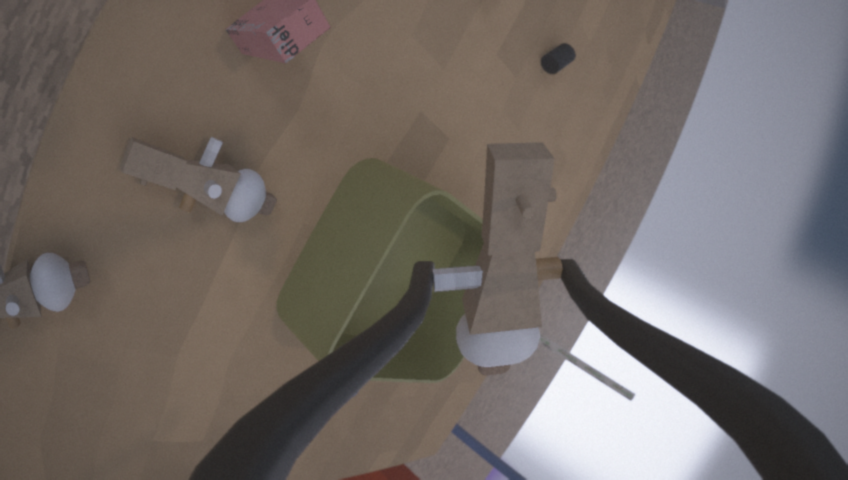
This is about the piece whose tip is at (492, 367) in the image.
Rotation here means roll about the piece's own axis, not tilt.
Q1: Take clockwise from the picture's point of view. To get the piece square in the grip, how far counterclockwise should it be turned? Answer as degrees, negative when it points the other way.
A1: -7.7
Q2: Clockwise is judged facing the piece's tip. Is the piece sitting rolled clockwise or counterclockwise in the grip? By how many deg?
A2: Clockwise, 7.7°
